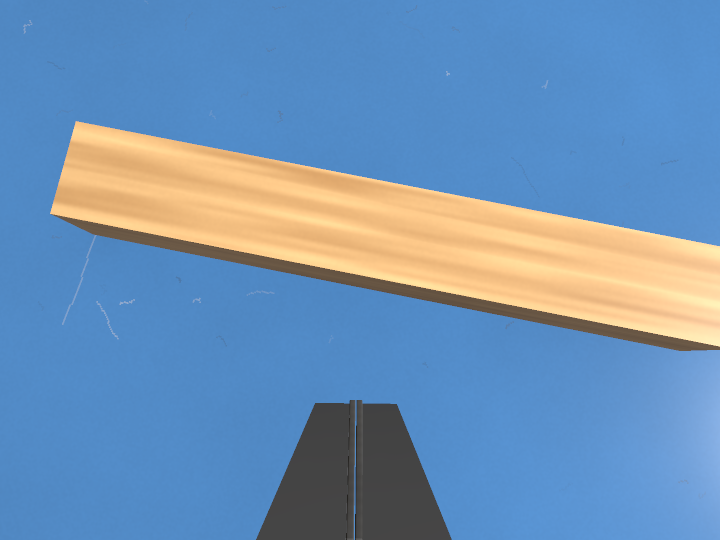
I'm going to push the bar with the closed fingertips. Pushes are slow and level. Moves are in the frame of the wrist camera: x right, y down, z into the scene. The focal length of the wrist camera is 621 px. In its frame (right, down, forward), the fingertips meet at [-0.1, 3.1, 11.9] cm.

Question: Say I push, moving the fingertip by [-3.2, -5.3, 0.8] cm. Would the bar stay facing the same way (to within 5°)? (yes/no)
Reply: no

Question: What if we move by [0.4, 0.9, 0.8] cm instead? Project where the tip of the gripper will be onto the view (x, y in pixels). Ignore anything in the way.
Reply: [375, 467]
